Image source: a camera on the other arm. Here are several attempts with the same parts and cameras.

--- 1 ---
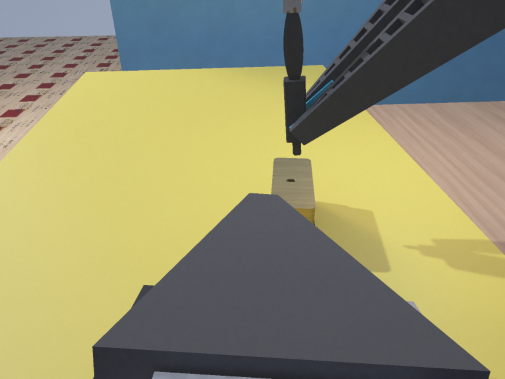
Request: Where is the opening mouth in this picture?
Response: [290, 180]

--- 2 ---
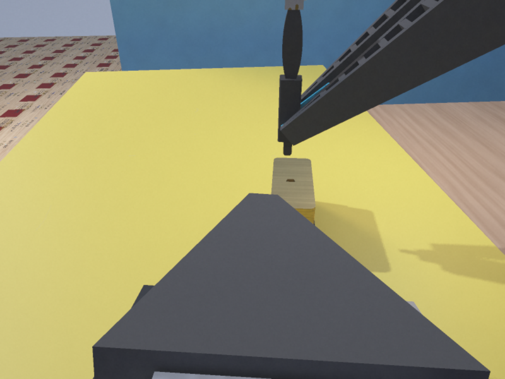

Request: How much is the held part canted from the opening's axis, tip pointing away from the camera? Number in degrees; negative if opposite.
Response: 0

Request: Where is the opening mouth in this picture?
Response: [290, 180]

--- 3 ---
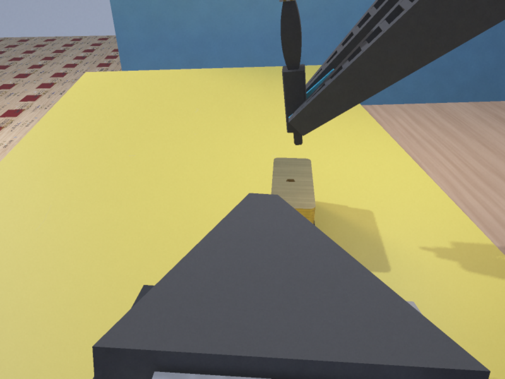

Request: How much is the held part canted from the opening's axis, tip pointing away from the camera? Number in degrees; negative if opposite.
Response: 4

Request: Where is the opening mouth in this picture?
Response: [290, 180]

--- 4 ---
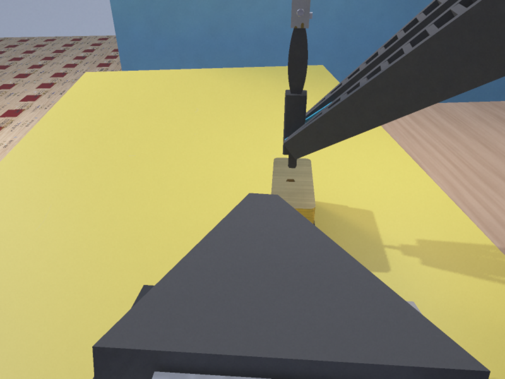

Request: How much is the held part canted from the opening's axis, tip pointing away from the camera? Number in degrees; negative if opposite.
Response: -1

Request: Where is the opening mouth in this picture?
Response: [290, 180]

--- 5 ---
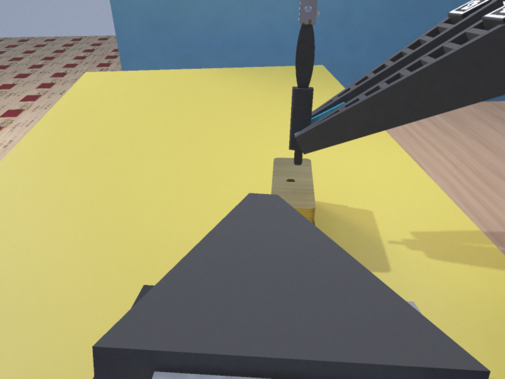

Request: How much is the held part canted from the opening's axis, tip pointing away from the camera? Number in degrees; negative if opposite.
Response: -10

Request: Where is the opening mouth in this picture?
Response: [290, 180]

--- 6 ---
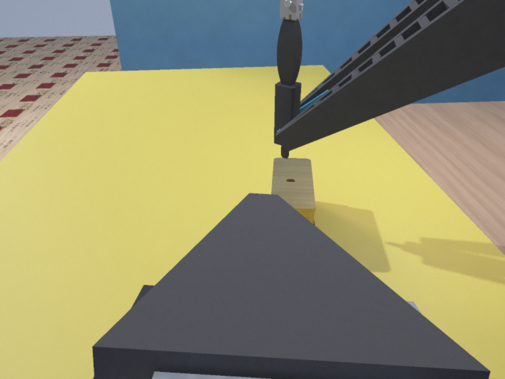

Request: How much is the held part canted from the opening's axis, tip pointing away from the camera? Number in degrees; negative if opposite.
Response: 3

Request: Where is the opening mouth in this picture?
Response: [290, 180]

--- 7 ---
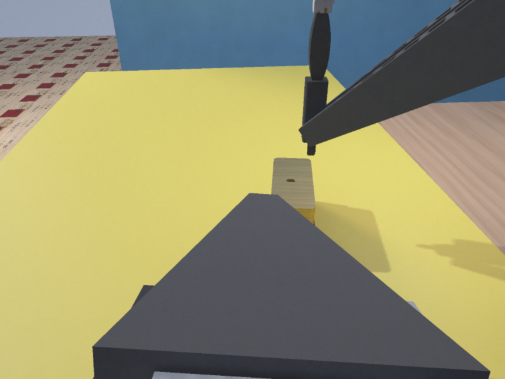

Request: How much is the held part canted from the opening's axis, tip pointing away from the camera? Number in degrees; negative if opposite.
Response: 0

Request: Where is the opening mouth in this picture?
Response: [290, 180]

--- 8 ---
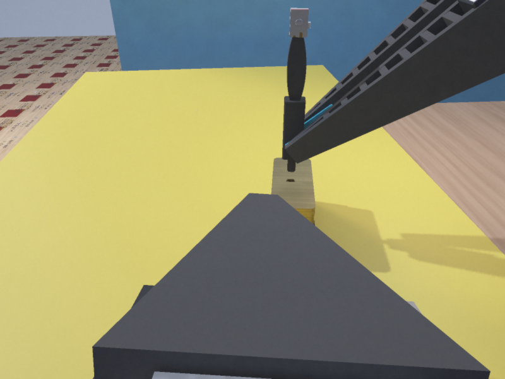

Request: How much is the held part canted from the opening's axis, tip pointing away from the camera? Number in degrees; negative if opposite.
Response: 0

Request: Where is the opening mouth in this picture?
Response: [290, 180]
